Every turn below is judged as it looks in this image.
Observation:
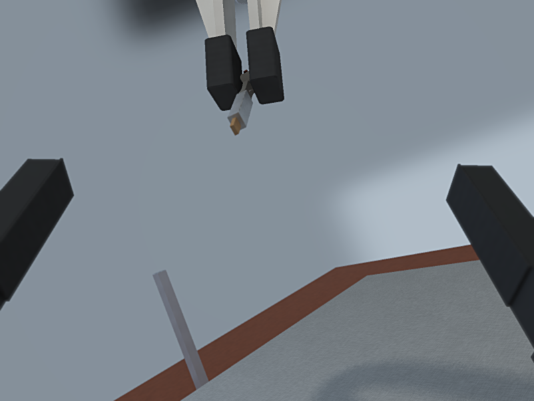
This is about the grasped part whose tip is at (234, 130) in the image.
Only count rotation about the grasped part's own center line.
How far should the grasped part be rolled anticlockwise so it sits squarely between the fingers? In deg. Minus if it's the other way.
-16
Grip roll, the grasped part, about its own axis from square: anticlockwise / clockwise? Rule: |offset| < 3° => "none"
Anticlockwise
